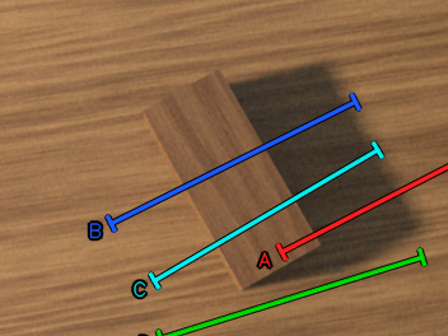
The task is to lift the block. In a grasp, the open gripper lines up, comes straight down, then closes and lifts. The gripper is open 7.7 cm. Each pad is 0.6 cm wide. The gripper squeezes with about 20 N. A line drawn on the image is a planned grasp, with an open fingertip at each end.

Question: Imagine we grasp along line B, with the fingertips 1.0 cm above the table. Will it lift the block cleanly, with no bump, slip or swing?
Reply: Yes.
